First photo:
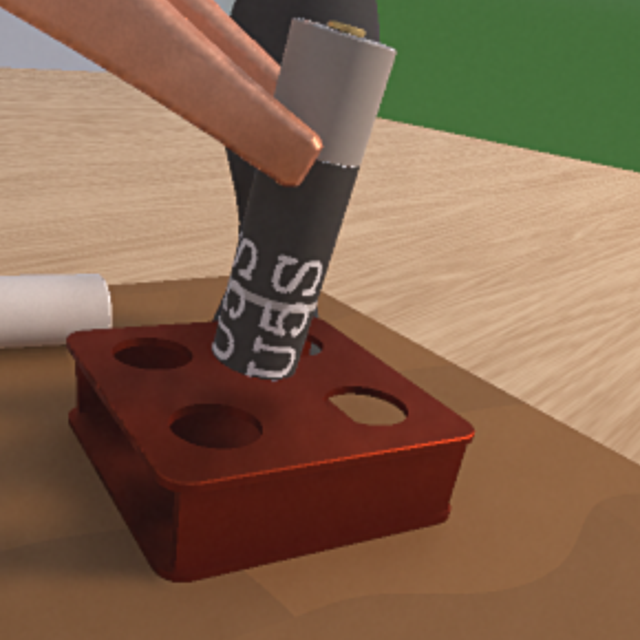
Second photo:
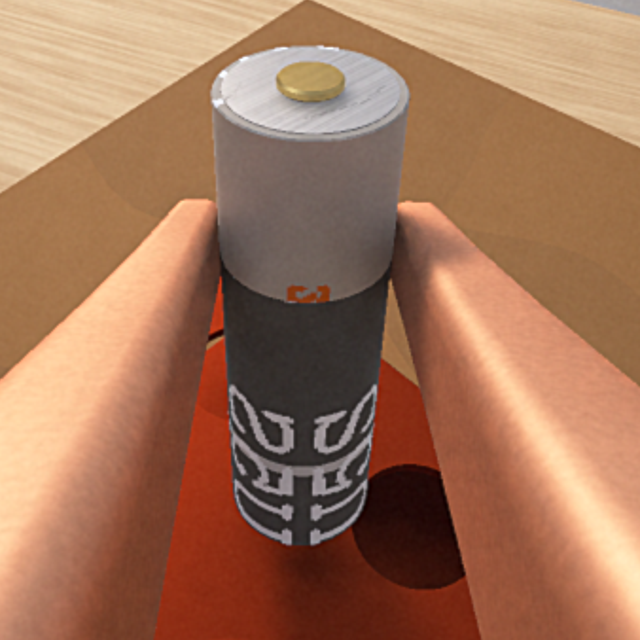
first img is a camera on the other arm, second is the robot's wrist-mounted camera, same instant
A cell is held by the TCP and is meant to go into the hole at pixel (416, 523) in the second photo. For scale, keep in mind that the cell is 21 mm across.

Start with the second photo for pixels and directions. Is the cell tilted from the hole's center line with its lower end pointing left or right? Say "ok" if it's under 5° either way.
ok

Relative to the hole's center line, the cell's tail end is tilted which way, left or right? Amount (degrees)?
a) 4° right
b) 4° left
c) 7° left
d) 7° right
b

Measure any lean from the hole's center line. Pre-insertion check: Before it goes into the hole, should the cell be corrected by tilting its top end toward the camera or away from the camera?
Its top end should be tilted 7° toward the camera.
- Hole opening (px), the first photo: (216, 424)
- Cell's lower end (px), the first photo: (253, 360)
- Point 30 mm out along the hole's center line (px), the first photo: (227, 297)
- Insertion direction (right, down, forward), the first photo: [-0.11, 0.83, 0.55]
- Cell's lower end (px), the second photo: (299, 486)
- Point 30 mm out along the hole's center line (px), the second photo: (448, 427)
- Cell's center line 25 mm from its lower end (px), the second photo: (302, 378)
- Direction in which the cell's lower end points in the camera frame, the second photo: [-0.01, 0.78, 0.62]
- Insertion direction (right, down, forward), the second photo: [-0.04, 0.69, 0.73]
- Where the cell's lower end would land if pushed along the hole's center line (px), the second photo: (297, 512)
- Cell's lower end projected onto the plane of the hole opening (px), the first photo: (249, 393)
